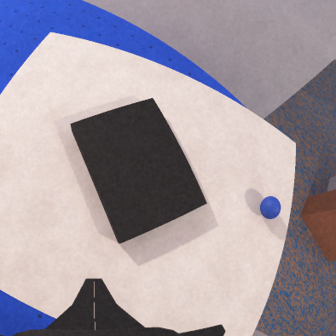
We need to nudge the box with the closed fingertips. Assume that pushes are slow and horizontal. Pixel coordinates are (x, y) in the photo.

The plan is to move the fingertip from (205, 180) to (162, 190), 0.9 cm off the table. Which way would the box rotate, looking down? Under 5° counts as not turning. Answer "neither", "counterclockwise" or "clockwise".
clockwise
